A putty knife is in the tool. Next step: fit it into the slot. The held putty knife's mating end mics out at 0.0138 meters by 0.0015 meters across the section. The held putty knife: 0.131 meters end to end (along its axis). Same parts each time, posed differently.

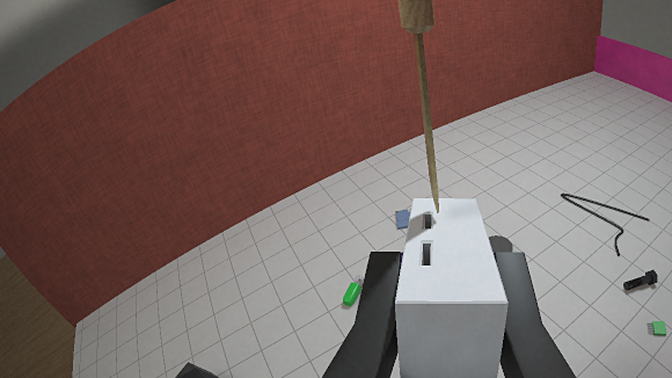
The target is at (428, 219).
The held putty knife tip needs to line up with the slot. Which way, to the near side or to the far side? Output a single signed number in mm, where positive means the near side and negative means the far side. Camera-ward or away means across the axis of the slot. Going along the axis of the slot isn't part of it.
4.4
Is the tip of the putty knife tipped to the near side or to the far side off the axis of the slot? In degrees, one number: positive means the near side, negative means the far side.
-11
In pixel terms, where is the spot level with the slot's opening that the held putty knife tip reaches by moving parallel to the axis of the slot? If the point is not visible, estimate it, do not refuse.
(435, 215)

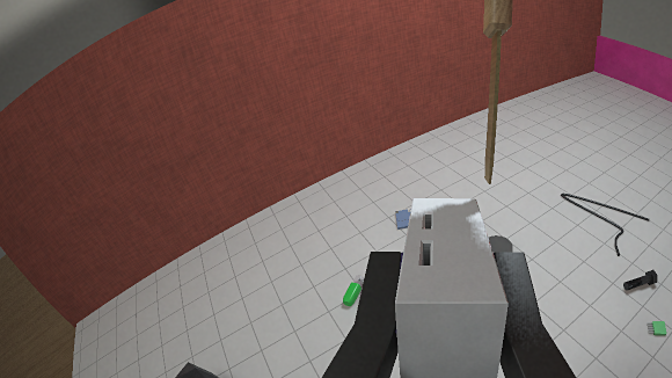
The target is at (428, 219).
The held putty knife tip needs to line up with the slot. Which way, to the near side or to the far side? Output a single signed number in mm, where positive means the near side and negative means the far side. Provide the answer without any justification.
24.5
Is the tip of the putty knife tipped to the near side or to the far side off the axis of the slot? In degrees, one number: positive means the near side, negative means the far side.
5
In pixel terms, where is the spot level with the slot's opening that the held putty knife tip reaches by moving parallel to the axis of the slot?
(486, 199)
